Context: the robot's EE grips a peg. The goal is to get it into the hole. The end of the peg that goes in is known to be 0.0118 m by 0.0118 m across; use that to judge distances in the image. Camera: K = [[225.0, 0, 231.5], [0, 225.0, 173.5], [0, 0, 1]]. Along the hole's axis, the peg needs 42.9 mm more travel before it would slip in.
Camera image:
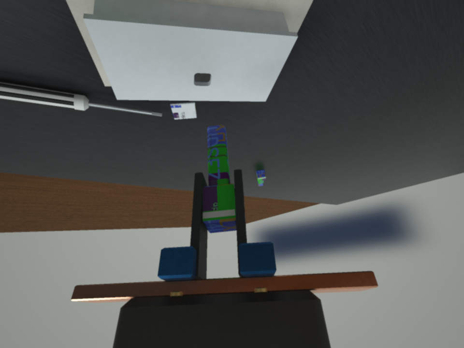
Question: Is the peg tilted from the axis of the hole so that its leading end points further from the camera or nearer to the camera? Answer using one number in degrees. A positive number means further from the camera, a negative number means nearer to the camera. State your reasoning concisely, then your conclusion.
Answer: If it were straight, the peg would be seen about 59° from end-on
It's seen about 46° from end-on
Its back end leans 59 - 46 = 13° nearer to the camera, so its leading end points further from the camera
=> 13
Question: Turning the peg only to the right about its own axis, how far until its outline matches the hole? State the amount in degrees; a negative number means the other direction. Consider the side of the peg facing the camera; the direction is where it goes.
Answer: 15
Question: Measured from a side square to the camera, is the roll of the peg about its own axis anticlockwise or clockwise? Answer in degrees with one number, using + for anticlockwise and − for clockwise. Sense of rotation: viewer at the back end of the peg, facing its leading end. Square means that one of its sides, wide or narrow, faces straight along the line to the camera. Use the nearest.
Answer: 6
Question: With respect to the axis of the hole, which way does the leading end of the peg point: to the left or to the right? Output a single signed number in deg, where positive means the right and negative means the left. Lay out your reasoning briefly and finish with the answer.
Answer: Leading end at [217, 131]
50 mm back along its center line: [220, 197]
If it were straight, that would be at [226, 203]
The difference has a component of 5.6 px to the left
At about 1.75 px/mm, that's 5.6 / 1.75 = 3.2 mm
Its back end leans asin(3.2 / 50) = 4° that way, so its leading end points to the right
=> 4
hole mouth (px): [202, 79]
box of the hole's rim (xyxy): [193, 72, 212, 86]
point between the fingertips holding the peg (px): [220, 178]
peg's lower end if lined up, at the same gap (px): [208, 130]
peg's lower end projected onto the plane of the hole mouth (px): [210, 80]
